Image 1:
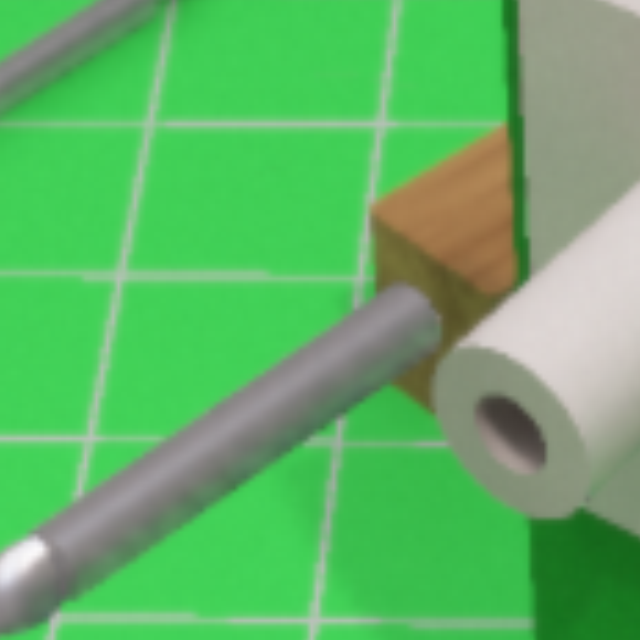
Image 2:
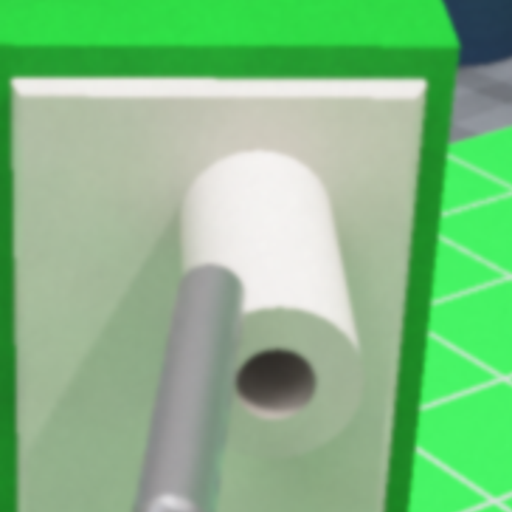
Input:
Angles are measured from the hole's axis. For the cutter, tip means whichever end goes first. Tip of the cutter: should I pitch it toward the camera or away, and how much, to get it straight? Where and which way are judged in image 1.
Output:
Away, 3°

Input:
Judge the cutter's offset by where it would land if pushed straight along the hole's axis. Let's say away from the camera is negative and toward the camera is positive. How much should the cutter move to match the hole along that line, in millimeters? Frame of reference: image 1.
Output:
-3.7 mm

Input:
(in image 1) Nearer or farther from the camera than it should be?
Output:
nearer

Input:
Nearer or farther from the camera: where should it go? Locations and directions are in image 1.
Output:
farther

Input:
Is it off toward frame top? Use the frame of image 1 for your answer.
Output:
Yes

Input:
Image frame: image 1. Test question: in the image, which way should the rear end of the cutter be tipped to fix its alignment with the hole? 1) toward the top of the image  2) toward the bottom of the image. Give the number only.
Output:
2

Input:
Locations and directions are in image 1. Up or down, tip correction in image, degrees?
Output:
Up 6°
